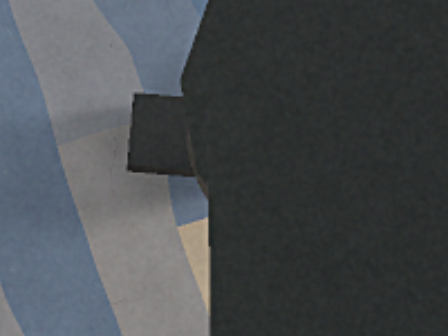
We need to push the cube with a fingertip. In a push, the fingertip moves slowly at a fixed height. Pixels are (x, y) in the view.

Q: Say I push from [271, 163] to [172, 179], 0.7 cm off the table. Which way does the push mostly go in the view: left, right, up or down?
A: left

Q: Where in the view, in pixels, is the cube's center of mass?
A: [165, 136]

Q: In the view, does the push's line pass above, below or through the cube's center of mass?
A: Below it

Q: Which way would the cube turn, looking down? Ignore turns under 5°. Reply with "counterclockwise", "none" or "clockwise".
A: clockwise
